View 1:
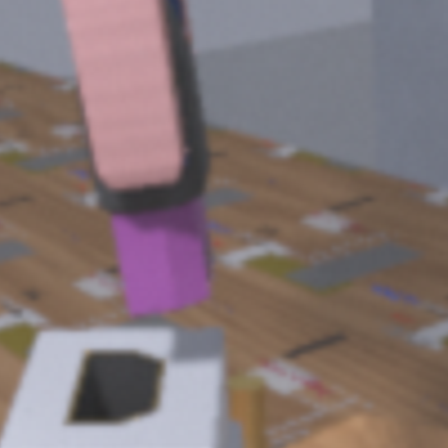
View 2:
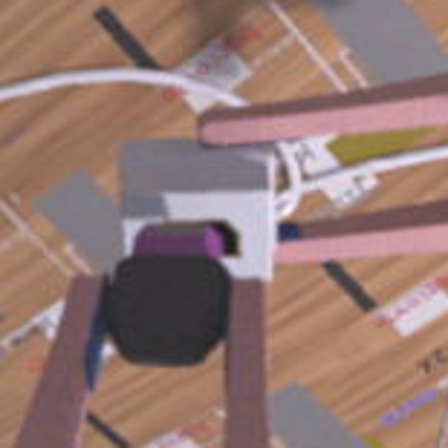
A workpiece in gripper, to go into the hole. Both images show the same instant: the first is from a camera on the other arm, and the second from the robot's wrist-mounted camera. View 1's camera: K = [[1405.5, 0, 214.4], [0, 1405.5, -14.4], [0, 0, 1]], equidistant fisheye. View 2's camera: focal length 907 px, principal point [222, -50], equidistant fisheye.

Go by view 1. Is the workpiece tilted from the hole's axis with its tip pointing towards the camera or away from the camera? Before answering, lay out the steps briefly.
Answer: Tip at [175, 285]
10 mm back along its center line: [158, 192]
If it were straight, that would be at [169, 193]
The difference has a component of 2.1 px away from the camera
At about 3.2 px/mm, that's 2.1 / 3.2 = 0.7 mm
Its back end leans asin(0.7 / 10) = 4° that way, so its tip points towards the camera
Final answer: Towards

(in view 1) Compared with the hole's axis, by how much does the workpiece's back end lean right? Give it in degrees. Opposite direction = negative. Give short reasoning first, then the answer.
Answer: Tip at [175, 285]
10 mm back along its center line: [158, 192]
If it were straight, that would be at [169, 193]
The difference has a component of 10.9 px left
At about 9.94 px/mm, that's 10.9 / 9.94 = 1.1 mm
Its back end leans asin(1.1 / 10) = 6° that way, so its tip points right
Final answer: -6

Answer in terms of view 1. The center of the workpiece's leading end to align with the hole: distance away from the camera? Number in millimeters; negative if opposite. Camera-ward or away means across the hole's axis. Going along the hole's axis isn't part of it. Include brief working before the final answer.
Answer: View 1: tip at [175, 285], hole at [118, 386]
View 2: tip at [177, 239], hole at [196, 239]
Let g be the gap along the axis, d the offset away from view 1's camera, and s the offset to the right in view 1
s ≈ 6.5 mm
In view 1 it looks 9.9 mm out along the axis: 0.89 g + 0.45 d - 0.01 s = 9.9
In view 2 it looks -3.5 mm across the axis (right is positive): -0.98 d - 0.18 s = -3.5
Solving: g = 10.0 mm, d = 2.4 mm
Final answer: -2.4

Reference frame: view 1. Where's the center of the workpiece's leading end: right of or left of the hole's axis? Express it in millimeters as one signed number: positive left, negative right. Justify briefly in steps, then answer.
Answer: Tip at [175, 285], hole at [118, 386]
Gap along the axis ≈ 10.0 mm
Pushed straight in, it lands at [180, 372]
Its miss has a component of 62.8 px right
Scale that way ≈ 9.62 px/mm
Offset = 62.8 / 9.62 = 6.5 mm
Final answer: -6.5
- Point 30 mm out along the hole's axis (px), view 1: [97, 107]
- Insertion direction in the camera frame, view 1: [0.05, 0.98, 0.18]
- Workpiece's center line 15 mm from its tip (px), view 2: [170, 292]
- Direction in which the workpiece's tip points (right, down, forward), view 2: [0.04, -0.34, 0.94]
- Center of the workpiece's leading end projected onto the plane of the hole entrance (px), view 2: [179, 212]
